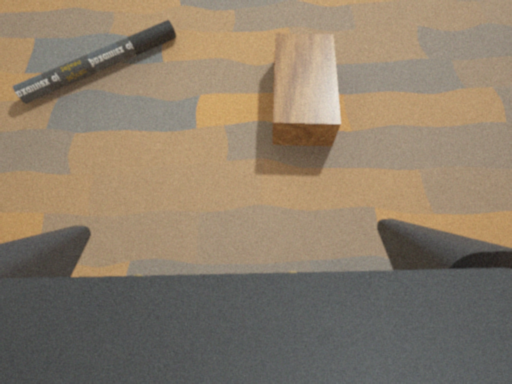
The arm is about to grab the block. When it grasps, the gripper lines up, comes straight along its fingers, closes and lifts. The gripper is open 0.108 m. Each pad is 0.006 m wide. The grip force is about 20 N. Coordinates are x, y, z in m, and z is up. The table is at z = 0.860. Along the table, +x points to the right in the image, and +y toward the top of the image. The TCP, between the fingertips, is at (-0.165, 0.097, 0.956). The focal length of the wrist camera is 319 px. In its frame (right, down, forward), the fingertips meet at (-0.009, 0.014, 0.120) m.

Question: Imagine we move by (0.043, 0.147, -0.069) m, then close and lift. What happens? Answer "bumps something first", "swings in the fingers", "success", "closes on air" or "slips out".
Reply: success

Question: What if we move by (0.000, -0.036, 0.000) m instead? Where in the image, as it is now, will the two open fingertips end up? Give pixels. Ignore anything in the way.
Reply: (67, 334) and (394, 328)

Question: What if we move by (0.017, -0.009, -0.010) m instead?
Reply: (142, 261) and (417, 255)
